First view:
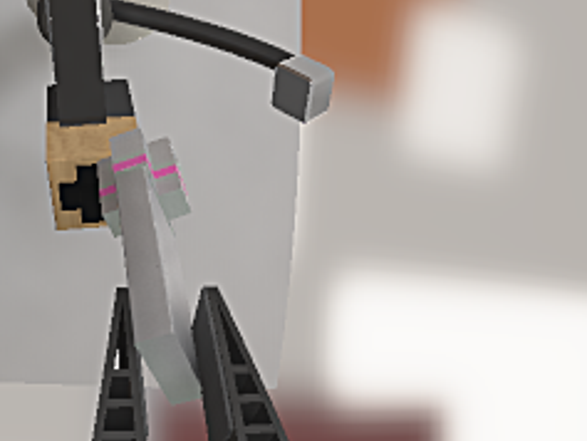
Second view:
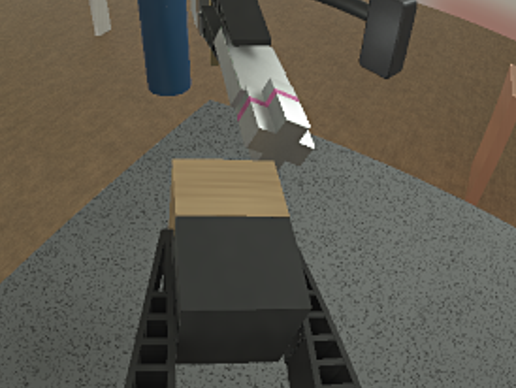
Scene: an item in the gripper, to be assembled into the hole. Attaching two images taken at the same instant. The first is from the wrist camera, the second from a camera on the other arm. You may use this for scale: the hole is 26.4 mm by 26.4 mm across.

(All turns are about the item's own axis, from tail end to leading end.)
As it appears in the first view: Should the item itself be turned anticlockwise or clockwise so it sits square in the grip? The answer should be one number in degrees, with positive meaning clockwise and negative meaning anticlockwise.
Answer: 24
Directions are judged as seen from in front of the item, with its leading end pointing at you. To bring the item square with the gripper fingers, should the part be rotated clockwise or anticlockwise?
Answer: anticlockwise
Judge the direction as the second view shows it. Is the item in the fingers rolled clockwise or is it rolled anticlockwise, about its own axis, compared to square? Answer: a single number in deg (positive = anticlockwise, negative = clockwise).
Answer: -24
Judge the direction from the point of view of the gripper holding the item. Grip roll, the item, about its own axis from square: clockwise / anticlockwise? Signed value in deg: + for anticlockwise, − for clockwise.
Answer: 24
